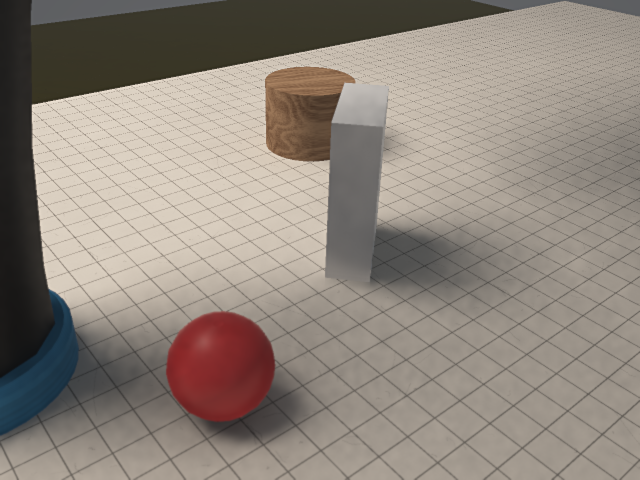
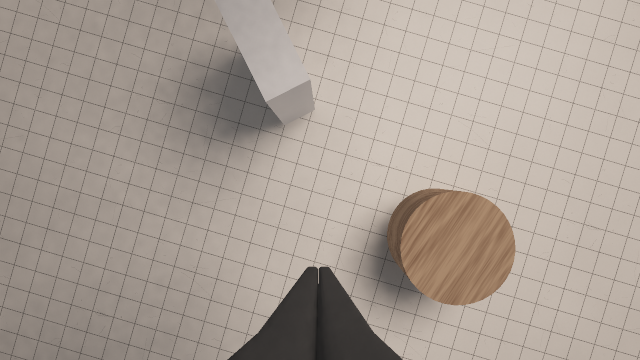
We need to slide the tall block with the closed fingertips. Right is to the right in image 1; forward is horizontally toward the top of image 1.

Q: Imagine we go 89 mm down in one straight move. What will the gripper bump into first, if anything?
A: Nothing
